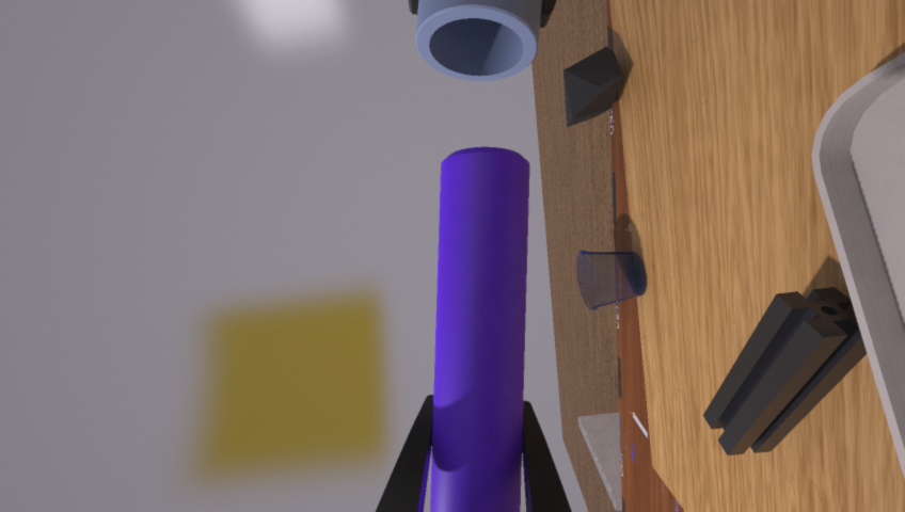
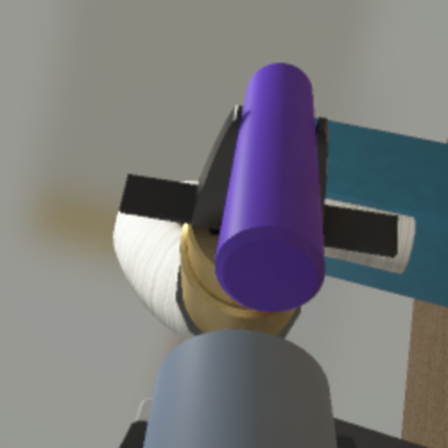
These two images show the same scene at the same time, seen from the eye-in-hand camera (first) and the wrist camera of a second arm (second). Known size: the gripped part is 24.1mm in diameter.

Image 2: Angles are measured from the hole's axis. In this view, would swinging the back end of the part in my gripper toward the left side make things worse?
No
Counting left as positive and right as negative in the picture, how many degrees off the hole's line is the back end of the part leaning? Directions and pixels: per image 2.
-3°
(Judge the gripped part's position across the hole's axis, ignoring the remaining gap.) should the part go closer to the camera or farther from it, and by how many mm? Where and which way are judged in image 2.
farther from the camera, 4.5 mm
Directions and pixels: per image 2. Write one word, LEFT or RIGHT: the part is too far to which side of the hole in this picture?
RIGHT
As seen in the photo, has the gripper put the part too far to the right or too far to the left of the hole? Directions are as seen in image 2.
It has put it too far to the right.
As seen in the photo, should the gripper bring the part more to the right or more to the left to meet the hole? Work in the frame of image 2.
It should bring it more to the left.
